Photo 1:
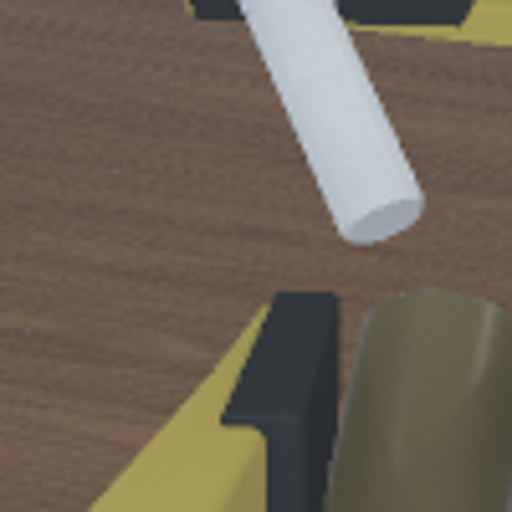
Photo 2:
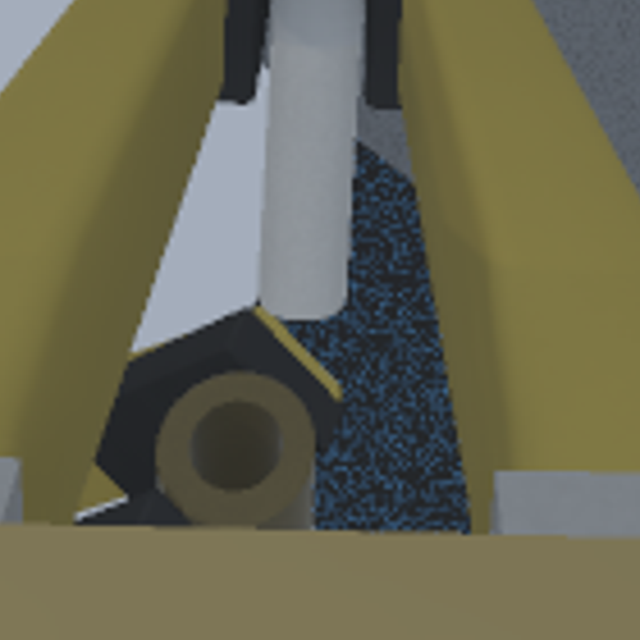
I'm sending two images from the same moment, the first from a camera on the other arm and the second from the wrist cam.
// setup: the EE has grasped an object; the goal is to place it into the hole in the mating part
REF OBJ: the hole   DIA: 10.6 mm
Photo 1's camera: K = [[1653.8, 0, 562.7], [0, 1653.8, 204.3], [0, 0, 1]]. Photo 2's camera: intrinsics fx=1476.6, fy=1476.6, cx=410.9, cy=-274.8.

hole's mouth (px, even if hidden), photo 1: [450, 335]
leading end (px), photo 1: [385, 222]
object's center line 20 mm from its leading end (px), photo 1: [319, 76]
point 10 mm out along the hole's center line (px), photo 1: [465, 255]
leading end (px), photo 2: [301, 303]
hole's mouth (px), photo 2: [236, 444]
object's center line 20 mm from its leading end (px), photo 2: [311, 127]
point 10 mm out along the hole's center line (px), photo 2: [235, 396]
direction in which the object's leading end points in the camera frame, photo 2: [-0.06, 1.00, 0.02]
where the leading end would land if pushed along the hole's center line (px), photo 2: [299, 379]
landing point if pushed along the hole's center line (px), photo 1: [358, 340]
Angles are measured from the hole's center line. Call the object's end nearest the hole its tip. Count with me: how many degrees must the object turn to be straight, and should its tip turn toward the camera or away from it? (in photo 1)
7 degrees, toward the camera.
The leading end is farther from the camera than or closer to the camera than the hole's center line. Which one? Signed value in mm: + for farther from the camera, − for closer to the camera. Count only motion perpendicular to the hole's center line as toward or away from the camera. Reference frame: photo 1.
5.0
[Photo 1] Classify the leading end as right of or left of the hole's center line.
left
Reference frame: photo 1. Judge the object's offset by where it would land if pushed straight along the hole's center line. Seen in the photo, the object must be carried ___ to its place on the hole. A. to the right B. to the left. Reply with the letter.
A
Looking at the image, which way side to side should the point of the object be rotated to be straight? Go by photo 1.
Left
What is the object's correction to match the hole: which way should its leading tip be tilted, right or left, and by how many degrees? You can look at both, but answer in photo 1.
Left, 34 degrees
